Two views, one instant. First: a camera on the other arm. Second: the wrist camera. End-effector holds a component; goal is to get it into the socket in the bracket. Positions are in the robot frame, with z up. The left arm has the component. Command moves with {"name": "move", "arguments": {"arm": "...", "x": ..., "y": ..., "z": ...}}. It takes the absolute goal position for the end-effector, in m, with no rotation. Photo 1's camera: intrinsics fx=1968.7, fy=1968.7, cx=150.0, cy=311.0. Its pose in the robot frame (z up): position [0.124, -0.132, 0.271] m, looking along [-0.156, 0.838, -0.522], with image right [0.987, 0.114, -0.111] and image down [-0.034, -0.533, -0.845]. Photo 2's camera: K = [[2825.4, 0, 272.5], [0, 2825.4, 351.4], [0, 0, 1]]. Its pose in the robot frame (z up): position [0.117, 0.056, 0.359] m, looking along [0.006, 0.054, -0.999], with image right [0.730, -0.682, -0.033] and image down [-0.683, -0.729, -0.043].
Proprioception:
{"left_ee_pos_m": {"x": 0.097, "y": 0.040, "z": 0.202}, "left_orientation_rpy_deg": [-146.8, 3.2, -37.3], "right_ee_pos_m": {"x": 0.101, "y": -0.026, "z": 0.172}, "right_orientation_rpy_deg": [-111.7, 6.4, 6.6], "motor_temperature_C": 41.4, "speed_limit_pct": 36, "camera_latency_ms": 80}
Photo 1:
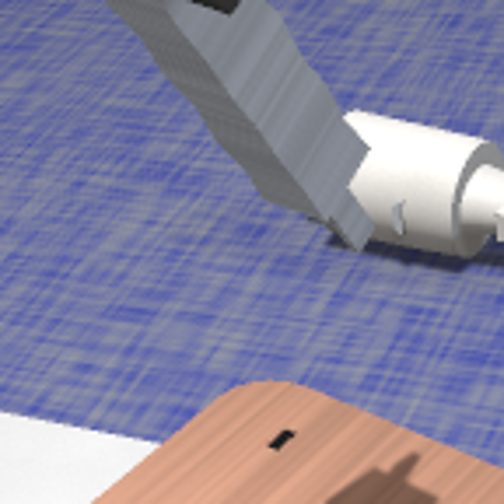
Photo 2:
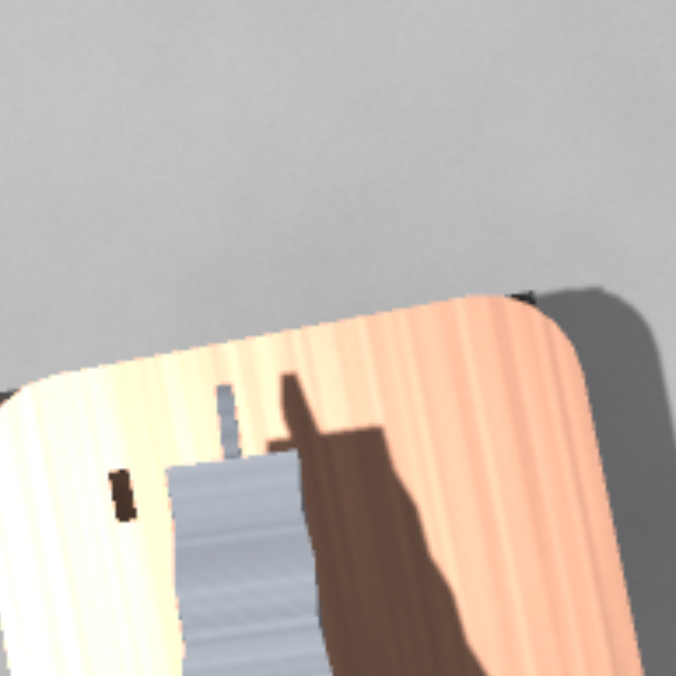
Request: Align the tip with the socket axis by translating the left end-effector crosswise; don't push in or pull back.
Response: {"name": "move", "arguments": {"arm": "left", "x": 0.087, "y": 0.041, "z": 0.203}}
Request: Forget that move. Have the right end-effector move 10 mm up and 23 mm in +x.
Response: {"name": "move", "arguments": {"arm": "right", "x": 0.124, "y": -0.026, "z": 0.182}}
